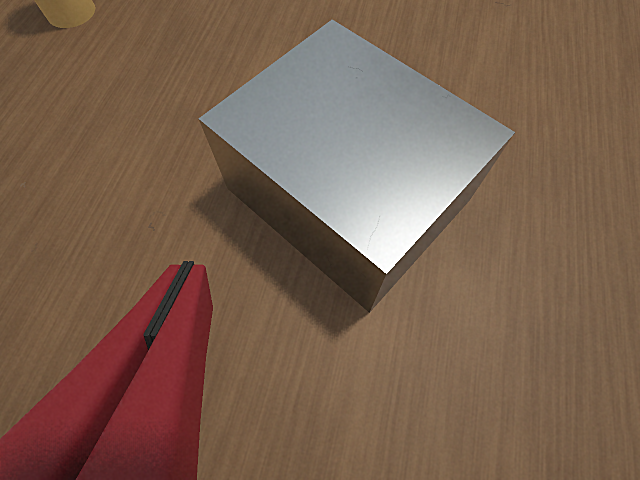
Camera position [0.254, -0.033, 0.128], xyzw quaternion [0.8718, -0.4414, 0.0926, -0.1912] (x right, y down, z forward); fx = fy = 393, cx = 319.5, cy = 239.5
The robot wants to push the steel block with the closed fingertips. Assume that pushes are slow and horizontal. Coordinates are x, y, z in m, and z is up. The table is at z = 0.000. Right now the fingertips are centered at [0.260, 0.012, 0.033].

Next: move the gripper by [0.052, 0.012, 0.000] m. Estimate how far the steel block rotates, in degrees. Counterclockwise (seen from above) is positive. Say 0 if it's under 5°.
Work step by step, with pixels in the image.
The push goes from [193, 283] to [285, 130].
In the image, it goes mostly up.
The center of mass is at [350, 164]. Projected to the push's height, it's at [353, 137].
The push's line passes left of the center of mass.
Pushing up, left of the center of mass, turns it clockwise.
Answer: -21

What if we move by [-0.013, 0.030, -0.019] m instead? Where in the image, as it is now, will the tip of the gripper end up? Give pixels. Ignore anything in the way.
[110, 280]

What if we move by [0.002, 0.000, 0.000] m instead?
[198, 278]
